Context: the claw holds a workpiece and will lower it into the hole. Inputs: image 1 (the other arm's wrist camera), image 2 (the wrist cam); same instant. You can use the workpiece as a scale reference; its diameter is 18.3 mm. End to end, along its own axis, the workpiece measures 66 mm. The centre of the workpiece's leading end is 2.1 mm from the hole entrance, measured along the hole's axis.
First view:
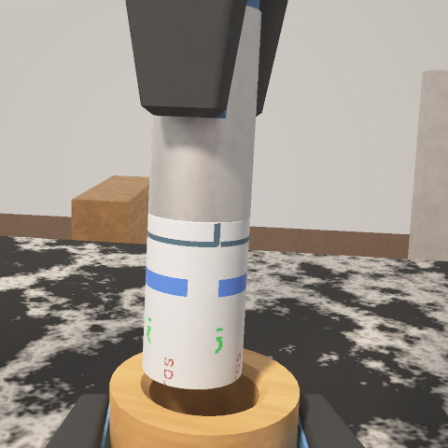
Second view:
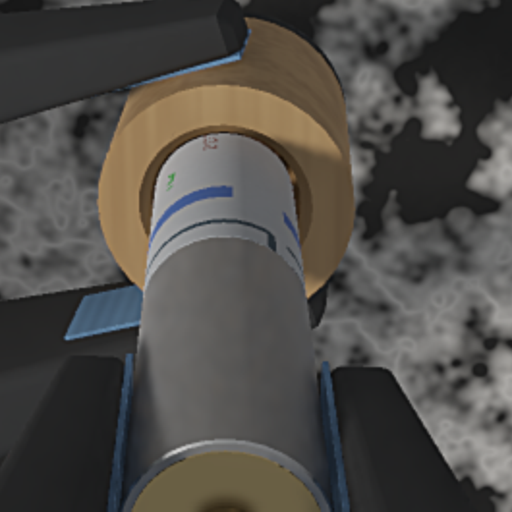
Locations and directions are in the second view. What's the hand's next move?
Swing the workpiece's back end 3 degrees left, pivoting on its tip. Shift the workpiece 2.4 mm away from the camera. Then push it straight in.
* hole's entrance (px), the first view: (204, 382)
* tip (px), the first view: (191, 369)
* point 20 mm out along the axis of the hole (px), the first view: (206, 277)
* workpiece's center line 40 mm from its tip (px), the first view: (202, 153)
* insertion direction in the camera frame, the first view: [-0.02, 0.99, 0.16]
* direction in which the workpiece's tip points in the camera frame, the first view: [-0.04, 0.99, 0.10]
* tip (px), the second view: (224, 196)
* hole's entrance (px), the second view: (225, 206)
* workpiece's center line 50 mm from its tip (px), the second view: (225, 427)
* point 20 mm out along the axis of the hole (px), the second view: (215, 279)
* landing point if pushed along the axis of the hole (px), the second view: (224, 189)
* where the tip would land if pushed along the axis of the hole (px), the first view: (191, 380)
